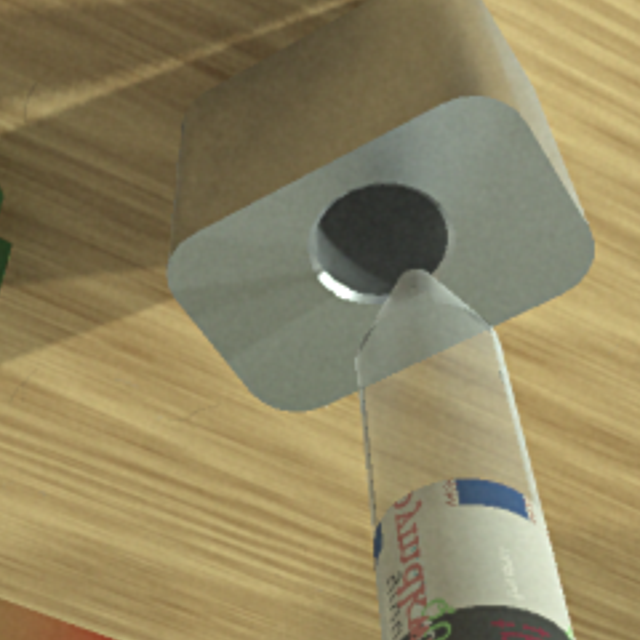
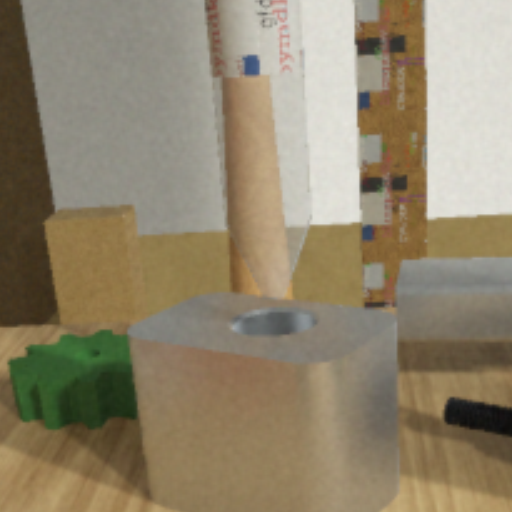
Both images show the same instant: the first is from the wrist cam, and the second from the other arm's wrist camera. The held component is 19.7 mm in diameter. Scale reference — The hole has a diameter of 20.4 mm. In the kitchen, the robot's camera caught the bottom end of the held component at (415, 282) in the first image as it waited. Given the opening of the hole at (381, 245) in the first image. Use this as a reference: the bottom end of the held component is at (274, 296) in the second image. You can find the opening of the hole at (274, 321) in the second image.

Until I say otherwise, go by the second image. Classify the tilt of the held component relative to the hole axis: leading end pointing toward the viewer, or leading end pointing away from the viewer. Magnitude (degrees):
toward, 0.2 degrees

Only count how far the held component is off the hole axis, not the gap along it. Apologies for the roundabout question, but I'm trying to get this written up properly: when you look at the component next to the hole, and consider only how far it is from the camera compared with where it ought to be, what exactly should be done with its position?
Move it farther from the camera

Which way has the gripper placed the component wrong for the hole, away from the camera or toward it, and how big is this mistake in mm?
Toward the camera, 4.6 mm.

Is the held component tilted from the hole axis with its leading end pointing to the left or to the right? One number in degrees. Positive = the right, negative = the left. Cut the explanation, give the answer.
0.2
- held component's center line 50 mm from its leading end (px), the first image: (460, 547)
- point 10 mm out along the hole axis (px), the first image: (387, 284)
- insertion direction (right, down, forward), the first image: [-0.01, -0.48, 0.88]
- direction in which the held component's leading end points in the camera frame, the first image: [0.00, -0.48, 0.88]
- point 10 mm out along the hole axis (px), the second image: (271, 280)
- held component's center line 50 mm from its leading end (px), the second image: (257, 68)
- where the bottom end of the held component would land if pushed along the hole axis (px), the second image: (276, 326)
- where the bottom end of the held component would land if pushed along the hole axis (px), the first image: (410, 253)

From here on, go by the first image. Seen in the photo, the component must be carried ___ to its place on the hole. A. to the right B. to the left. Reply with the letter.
B

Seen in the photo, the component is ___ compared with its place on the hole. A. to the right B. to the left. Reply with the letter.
A
